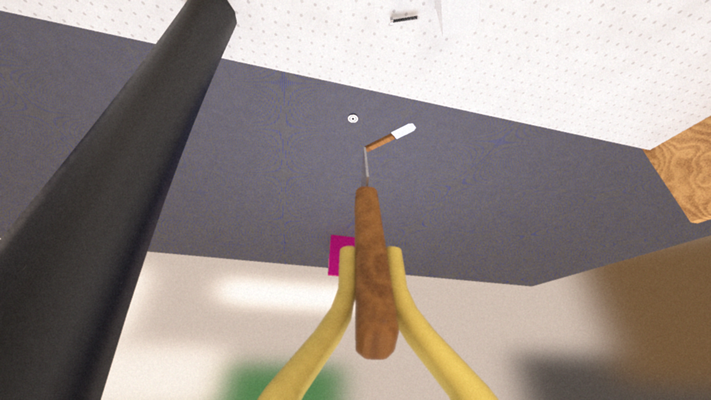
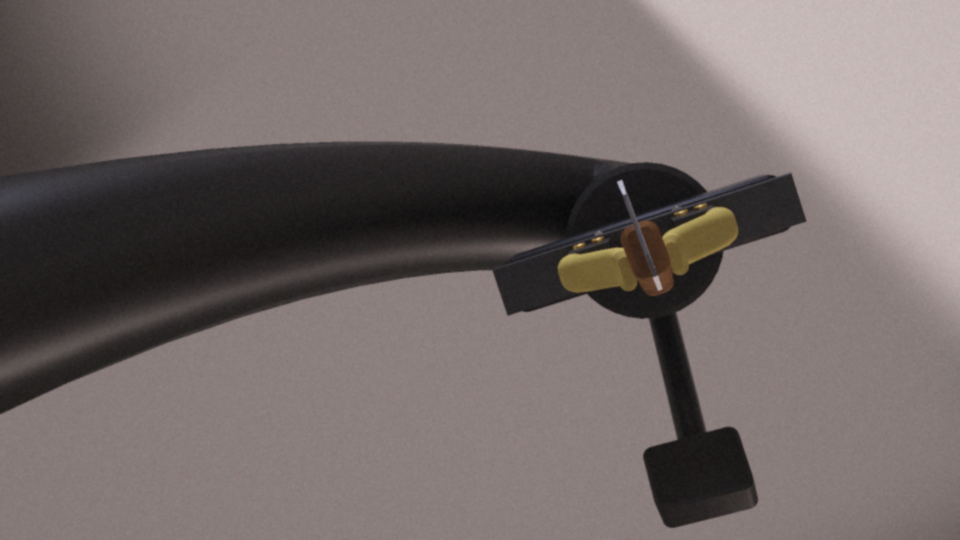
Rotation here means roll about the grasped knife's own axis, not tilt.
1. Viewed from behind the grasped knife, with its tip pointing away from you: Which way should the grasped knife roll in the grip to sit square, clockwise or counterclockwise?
Counterclockwise
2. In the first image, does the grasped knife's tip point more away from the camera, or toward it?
Away
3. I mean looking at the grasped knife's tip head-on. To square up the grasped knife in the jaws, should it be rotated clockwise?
Yes
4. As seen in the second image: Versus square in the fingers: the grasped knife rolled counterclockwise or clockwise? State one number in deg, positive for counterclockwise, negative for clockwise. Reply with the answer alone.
+3
